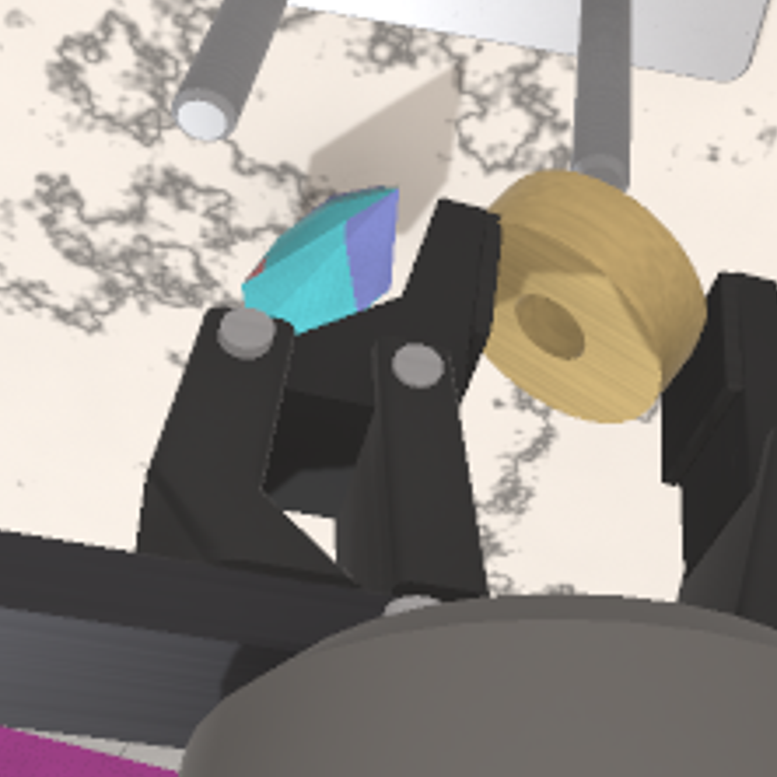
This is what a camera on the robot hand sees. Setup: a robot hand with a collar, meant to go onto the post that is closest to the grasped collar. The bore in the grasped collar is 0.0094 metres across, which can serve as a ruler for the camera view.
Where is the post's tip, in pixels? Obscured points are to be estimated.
[600, 184]
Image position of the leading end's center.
[600, 270]
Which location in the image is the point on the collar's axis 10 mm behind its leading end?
[552, 324]
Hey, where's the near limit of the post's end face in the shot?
[600, 166]
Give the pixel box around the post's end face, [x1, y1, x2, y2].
[577, 166, 622, 201]
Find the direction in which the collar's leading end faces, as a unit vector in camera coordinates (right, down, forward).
[0.49, -0.59, 0.64]
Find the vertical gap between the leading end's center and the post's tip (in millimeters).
18.1 mm
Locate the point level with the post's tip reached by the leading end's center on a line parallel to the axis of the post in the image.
[603, 177]
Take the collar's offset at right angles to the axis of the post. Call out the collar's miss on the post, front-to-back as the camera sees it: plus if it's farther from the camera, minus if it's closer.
-1.0 mm
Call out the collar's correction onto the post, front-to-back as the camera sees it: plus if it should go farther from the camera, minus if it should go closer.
+1.0 mm
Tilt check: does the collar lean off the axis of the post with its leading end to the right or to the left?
right
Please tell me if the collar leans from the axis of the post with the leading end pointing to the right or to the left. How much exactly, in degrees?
right, 31°
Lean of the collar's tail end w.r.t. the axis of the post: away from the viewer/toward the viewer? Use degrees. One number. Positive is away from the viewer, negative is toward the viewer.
5
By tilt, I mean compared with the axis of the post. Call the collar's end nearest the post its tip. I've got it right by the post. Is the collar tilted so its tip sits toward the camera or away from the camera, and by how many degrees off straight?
Tip toward the camera, 5°
